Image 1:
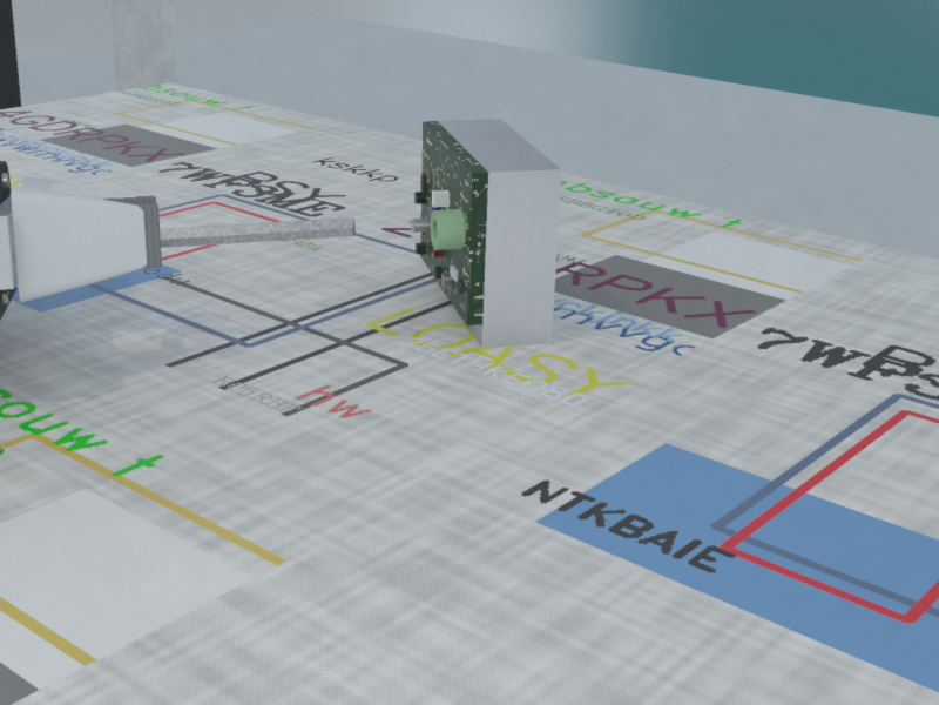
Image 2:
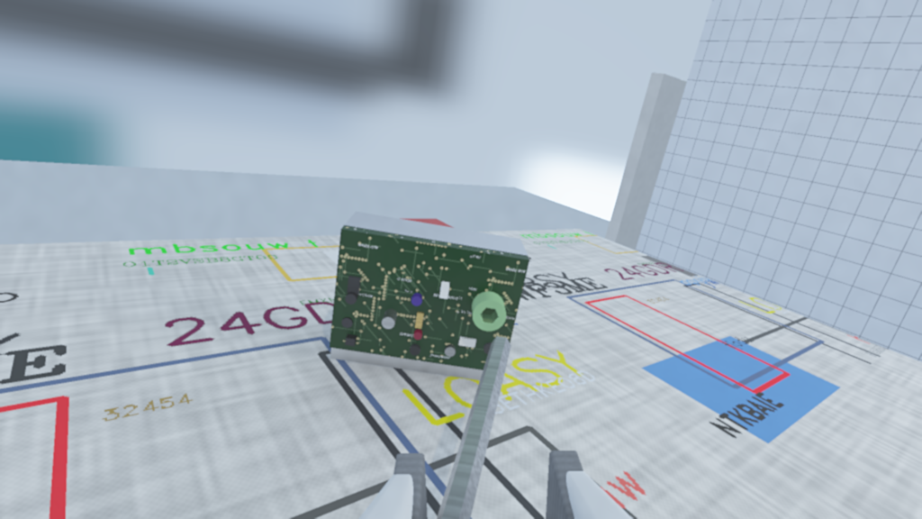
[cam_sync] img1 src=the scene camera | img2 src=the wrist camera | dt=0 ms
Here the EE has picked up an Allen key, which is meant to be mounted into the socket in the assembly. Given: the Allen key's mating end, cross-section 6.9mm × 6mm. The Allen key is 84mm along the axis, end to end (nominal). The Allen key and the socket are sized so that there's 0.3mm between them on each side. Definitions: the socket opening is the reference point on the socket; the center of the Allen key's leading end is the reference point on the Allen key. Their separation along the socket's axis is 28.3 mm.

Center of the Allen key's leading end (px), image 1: (354, 226)
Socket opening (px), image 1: (434, 230)
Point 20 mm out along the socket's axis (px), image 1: (377, 232)
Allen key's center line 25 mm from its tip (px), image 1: (281, 231)
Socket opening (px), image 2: (489, 315)
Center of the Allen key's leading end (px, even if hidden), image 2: (501, 343)
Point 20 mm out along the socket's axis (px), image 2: (493, 339)
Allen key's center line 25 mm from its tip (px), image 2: (489, 387)
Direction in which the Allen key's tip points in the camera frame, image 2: [0.22, -0.35, 0.91]
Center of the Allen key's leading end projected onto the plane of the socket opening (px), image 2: (495, 309)
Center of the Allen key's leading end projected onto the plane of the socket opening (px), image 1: (436, 223)
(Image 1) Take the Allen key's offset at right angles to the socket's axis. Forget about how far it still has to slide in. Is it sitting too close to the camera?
Yes
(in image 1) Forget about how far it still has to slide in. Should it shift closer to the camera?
No
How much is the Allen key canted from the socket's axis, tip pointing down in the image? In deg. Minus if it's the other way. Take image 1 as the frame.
-1
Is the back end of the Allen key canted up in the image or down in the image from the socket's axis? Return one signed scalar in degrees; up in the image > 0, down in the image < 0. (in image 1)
-1
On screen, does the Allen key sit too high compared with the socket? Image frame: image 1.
Yes
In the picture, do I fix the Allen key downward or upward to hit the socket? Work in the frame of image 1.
Fix it downward in the picture.
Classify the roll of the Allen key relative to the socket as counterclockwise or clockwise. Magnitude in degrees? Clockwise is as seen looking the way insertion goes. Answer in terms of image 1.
11° counterclockwise
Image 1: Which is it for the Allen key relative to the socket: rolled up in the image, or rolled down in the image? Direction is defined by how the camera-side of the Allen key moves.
Up
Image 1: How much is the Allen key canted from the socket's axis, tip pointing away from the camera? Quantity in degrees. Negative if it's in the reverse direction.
-14
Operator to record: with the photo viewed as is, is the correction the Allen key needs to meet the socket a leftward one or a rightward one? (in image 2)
Leftward
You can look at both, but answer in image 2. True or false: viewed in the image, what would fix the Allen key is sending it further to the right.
False
